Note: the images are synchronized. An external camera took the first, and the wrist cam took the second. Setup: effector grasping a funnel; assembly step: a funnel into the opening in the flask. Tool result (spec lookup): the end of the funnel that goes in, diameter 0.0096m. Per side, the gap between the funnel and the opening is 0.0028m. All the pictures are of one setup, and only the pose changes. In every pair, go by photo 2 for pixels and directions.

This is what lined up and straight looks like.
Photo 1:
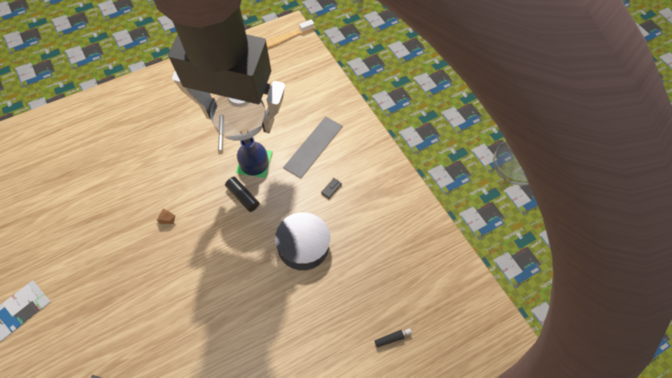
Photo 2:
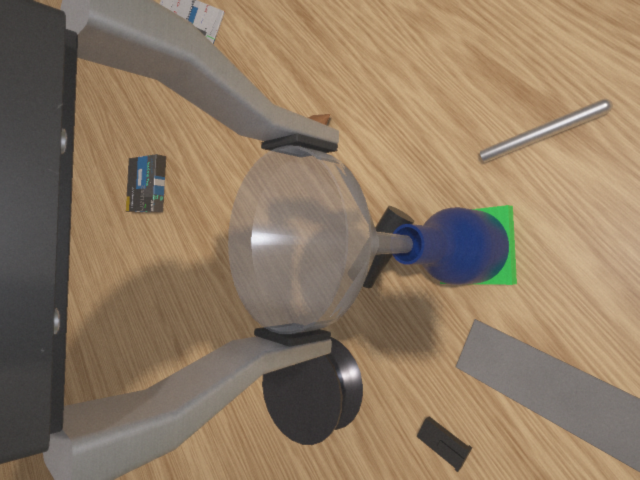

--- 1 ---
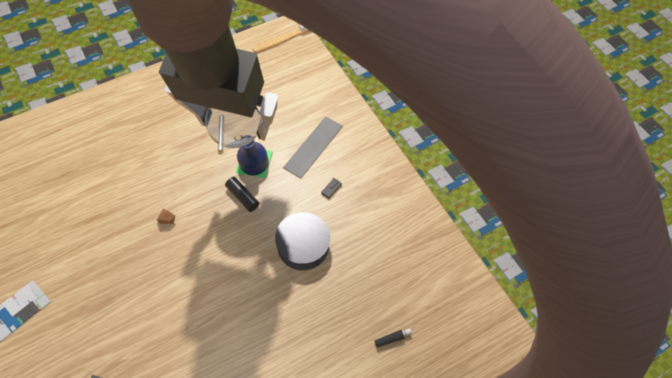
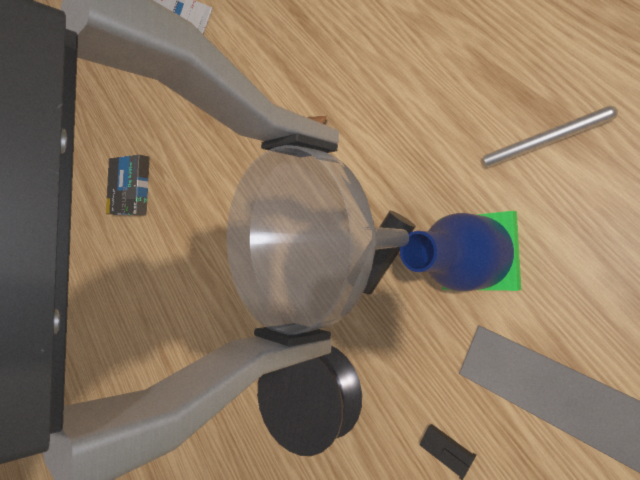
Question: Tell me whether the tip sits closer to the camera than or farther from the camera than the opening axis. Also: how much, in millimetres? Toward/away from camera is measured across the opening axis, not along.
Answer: farther, 8.0 mm
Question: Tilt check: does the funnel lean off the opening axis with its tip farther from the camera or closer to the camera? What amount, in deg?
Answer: closer, 1.3°
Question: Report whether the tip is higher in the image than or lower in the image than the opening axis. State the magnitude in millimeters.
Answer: higher, 5.7 mm

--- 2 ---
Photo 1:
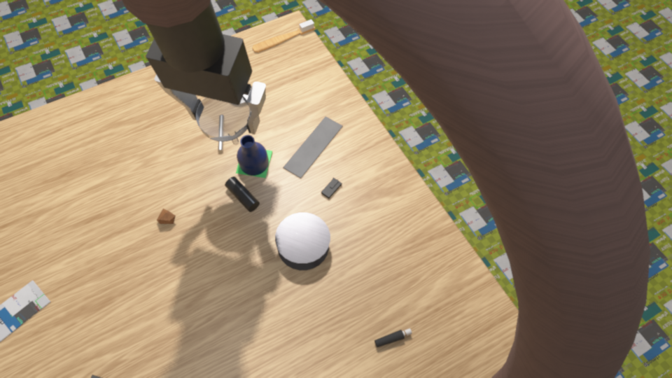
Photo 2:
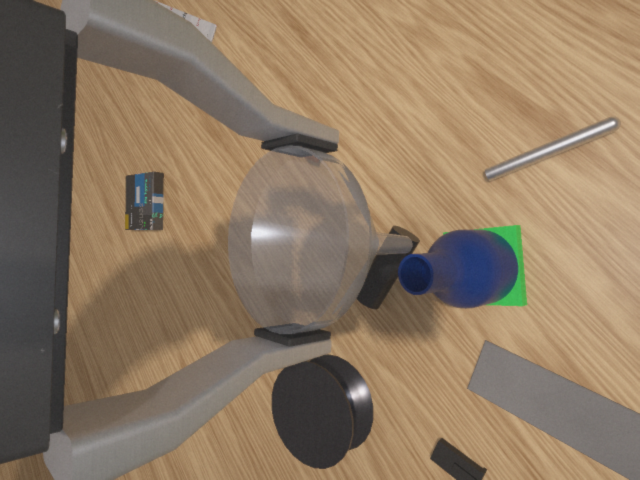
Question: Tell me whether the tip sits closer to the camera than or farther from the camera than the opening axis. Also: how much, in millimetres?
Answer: farther, 3.8 mm
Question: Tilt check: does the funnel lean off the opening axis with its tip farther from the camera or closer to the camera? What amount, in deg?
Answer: farther, 0.4°
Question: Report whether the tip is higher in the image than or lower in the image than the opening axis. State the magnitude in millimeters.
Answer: higher, 13.3 mm
